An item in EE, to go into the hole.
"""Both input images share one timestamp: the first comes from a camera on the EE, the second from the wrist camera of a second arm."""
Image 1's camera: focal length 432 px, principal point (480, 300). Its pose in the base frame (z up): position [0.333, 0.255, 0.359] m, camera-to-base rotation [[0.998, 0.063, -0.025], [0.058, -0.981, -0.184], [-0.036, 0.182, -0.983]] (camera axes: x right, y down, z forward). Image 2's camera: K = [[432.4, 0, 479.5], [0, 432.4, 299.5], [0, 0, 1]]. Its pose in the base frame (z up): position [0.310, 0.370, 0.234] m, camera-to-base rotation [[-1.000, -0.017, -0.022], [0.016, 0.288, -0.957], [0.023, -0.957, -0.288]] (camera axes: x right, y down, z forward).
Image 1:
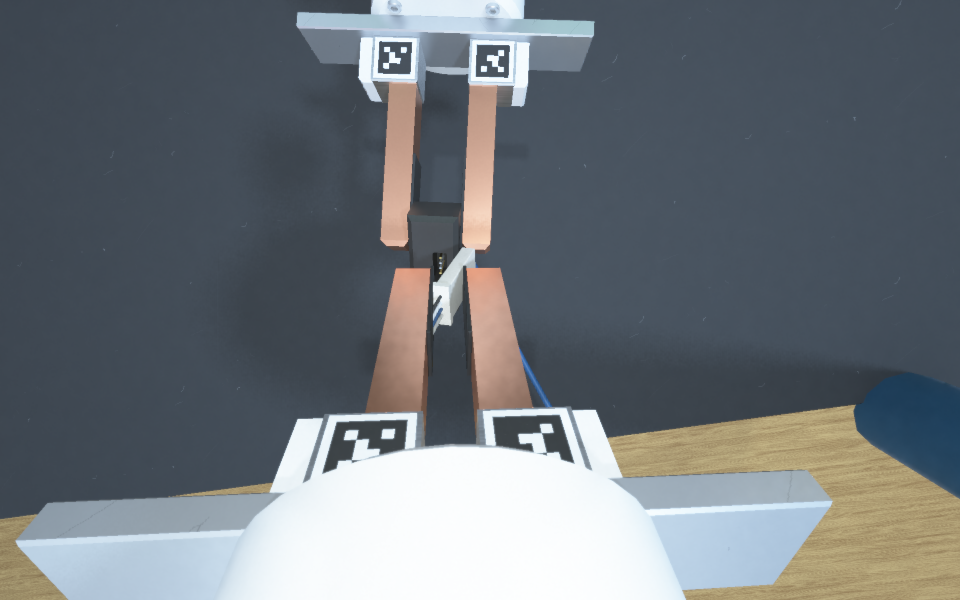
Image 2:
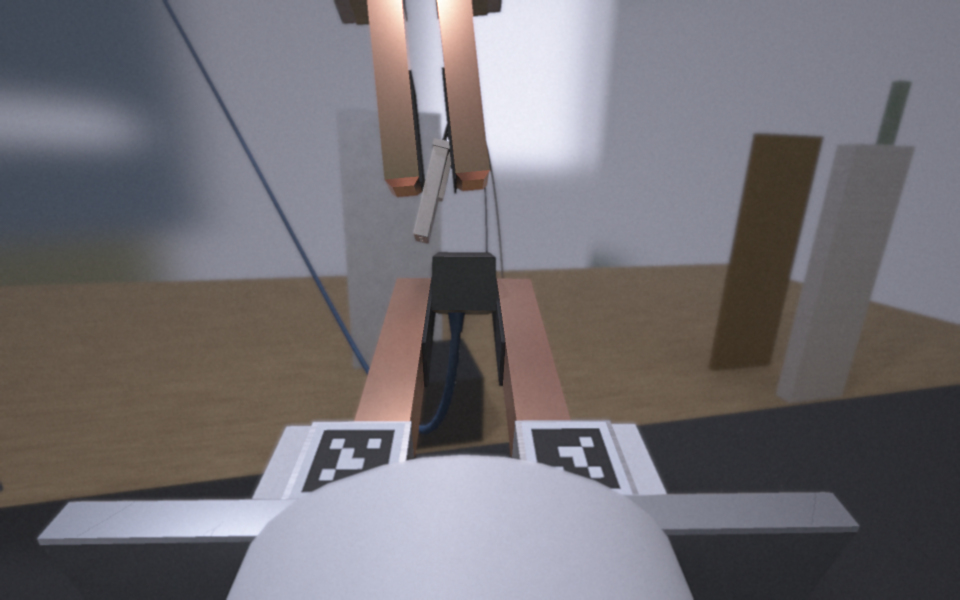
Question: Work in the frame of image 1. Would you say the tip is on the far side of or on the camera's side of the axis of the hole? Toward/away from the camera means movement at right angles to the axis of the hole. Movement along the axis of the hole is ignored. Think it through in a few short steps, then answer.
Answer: Image 1: tip at (469, 262), hole at (439, 267)
Image 2: tip at (421, 239), hole at (456, 261)
Let g be the gap along the axis, d the offset away from image 1's camera, and s the offset to the right in image 1
s ≈ 9.5 mm
In image 1 it looks -4.1 mm out along the axis: 0.47 g + 0.88 d - 0.06 s = -4.1
In image 2 it looks 6.4 mm out along the axis: 0.99 g - 0.15 d - 0.03 s = 6.4
Solving: g = 5.7 mm, d = -7.0 mm
Answer: camera's side
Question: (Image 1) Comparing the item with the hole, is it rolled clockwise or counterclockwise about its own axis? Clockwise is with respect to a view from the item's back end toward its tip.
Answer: counterclockwise
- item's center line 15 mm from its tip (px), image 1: (455, 283)
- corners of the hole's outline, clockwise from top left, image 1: (432, 252), (446, 253), (447, 282), (433, 281)
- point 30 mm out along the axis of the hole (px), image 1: (427, 313)
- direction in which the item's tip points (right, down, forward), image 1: [0.25, -0.49, 0.83]
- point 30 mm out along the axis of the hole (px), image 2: (457, 167)
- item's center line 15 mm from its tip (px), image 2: (432, 191)
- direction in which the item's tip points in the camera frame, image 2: [-0.21, 0.97, -0.07]
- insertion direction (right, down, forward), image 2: [0.00, 1.00, -0.07]
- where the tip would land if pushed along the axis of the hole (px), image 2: (420, 258)
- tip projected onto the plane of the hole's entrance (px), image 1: (470, 255)
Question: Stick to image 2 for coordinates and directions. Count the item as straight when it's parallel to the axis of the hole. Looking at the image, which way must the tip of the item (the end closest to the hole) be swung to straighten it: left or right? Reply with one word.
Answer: right
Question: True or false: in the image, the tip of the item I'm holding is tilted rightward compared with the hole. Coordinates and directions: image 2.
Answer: False
